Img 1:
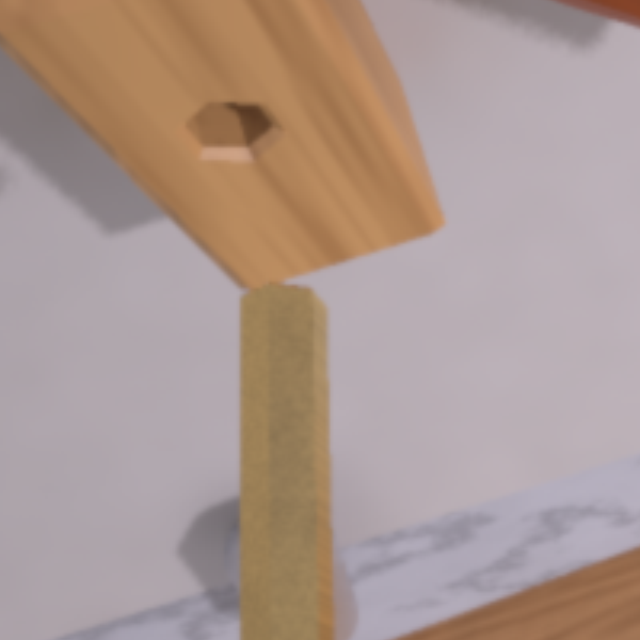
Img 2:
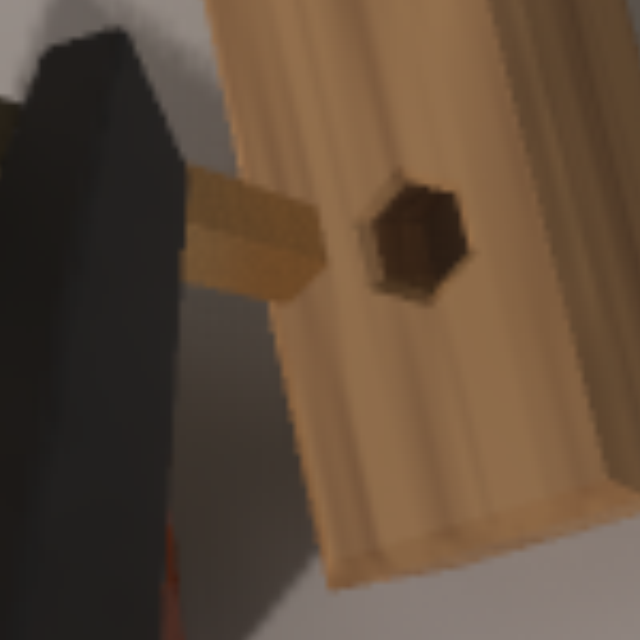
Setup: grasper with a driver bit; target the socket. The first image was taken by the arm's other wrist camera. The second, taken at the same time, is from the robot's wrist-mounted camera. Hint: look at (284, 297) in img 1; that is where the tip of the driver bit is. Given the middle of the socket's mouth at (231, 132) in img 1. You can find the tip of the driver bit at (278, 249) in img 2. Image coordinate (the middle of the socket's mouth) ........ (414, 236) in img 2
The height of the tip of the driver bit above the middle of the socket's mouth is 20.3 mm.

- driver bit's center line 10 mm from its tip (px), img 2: (236, 237)

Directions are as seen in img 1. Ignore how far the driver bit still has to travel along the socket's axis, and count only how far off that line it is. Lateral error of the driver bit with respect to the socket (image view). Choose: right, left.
Right

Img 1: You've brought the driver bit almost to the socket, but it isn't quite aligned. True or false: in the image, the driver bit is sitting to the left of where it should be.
False

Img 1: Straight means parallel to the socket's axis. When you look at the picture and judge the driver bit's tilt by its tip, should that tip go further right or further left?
The tip should go further left.

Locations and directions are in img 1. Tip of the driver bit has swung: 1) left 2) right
2
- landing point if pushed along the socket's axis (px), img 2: (407, 252)
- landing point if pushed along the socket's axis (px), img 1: (236, 124)
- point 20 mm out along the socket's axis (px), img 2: (287, 231)
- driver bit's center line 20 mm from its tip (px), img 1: (286, 492)

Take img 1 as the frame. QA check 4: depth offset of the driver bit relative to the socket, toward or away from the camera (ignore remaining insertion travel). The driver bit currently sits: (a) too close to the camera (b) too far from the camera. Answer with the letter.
a

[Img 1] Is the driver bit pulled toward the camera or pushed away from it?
pulled

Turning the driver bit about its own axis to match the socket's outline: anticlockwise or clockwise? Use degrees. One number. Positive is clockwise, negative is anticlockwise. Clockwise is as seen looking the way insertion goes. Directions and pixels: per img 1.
0

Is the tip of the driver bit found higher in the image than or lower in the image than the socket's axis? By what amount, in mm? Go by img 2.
lower, 1.2 mm

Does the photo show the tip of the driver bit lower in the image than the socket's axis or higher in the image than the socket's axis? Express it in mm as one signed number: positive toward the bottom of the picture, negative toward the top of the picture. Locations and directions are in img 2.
1.2
